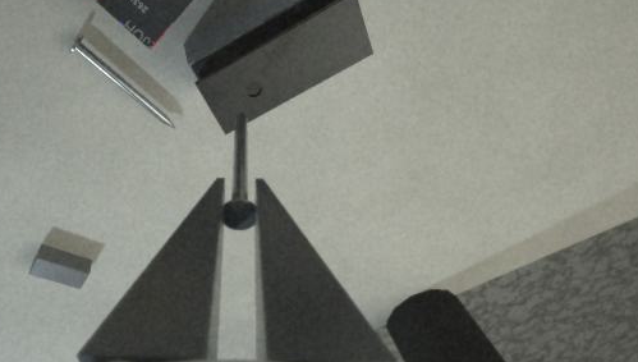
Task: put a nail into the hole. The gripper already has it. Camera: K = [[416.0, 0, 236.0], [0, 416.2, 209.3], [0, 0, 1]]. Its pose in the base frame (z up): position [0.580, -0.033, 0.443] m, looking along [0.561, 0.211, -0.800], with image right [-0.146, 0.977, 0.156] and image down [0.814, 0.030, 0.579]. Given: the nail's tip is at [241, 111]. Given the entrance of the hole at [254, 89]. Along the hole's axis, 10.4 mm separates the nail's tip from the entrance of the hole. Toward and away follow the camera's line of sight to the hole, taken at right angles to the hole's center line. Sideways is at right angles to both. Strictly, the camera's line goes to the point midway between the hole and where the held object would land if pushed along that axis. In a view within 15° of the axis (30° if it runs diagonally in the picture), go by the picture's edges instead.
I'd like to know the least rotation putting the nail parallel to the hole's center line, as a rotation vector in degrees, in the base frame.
[-9, -4, 0]
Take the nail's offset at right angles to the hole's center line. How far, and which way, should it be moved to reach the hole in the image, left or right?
9 mm right
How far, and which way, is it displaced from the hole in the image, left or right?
9 mm left
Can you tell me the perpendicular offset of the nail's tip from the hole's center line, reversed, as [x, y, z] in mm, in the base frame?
[-6.7, 6.4, 0.0]
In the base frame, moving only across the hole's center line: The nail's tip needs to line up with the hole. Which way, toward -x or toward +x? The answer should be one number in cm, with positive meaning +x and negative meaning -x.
-0.7
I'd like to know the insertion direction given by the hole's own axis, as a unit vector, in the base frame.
[0.00, 0.00, -1.00]
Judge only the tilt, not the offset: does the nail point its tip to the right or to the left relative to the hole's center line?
right
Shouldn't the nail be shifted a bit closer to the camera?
Yes
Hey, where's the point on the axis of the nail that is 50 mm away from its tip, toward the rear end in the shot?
[240, 178]
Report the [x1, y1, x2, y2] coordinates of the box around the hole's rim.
[246, 81, 262, 97]
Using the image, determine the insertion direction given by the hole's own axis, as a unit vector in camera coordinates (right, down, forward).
[-0.16, -0.58, 0.80]
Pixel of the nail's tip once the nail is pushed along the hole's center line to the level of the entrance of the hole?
[237, 102]
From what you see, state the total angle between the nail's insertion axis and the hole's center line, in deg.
10.4°
